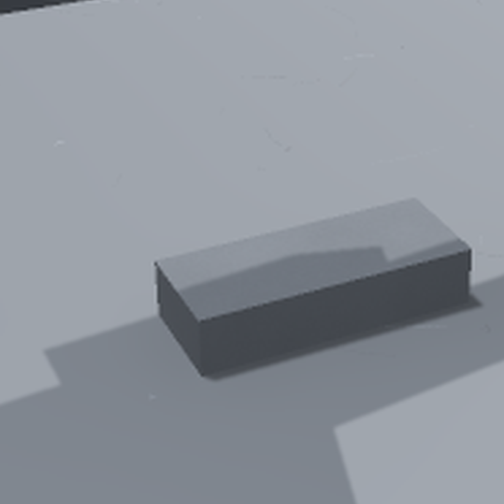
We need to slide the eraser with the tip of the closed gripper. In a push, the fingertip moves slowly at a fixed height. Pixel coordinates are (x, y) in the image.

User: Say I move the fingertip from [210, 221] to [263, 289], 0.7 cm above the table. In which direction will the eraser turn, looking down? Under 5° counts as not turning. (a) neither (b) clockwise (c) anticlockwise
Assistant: c
